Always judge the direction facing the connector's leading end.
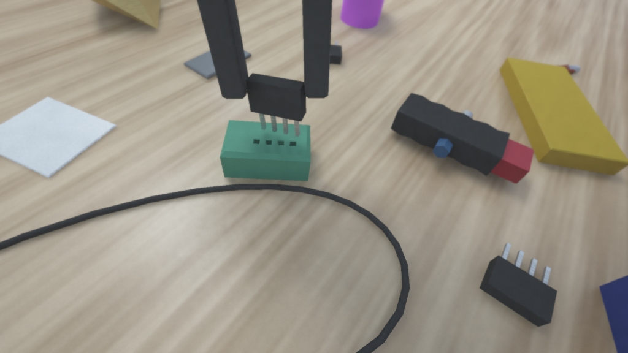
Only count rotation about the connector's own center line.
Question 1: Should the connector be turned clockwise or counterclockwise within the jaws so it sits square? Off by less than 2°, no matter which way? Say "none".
clockwise
